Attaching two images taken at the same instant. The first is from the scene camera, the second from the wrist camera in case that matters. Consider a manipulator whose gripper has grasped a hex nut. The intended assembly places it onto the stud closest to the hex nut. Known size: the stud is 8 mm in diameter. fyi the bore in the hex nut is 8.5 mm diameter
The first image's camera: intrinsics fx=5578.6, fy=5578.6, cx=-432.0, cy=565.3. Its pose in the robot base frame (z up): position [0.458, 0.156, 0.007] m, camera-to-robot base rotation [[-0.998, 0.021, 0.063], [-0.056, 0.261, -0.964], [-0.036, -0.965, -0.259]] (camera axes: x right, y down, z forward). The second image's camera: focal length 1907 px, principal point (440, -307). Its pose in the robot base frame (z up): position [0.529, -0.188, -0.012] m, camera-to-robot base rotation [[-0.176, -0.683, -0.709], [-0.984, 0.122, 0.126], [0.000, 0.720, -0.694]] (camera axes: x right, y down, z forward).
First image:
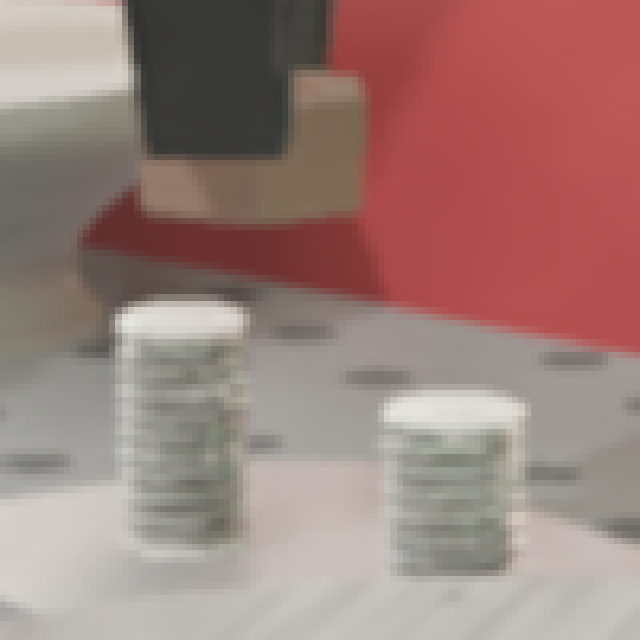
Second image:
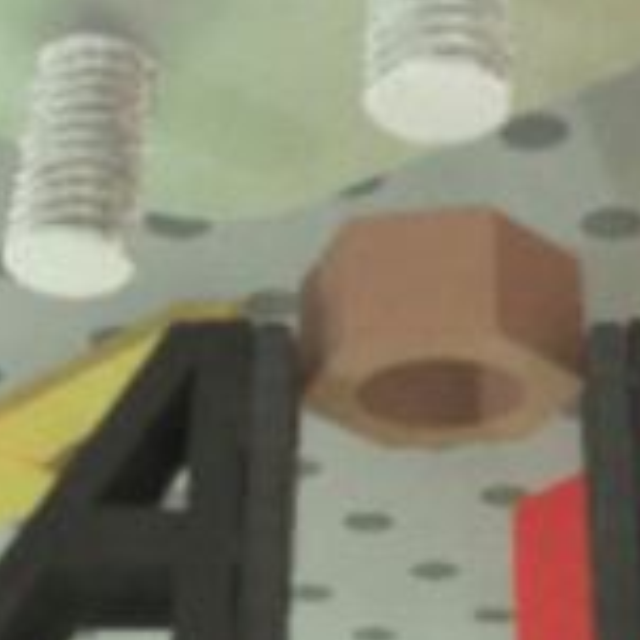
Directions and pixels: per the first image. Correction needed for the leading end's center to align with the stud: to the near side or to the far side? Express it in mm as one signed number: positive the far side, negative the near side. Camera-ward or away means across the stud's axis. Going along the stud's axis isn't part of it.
0.5

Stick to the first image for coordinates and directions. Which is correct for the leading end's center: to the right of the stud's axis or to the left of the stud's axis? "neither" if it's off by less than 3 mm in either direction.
right

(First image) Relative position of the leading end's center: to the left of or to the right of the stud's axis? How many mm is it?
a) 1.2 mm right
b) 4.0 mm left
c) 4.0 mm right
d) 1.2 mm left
c
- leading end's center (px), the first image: (249, 201)
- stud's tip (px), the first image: (182, 316)
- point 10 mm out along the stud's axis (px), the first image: (181, 151)
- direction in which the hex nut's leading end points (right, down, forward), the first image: [0.02, 0.97, 0.25]
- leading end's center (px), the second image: (438, 266)
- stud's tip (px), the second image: (438, 107)
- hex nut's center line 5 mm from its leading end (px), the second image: (440, 359)
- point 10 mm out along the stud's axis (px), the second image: (438, 283)
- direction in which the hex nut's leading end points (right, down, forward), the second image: [-0.01, -0.73, 0.68]
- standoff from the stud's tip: 7.0 mm
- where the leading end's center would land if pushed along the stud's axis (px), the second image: (438, 146)
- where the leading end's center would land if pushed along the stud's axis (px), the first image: (250, 317)
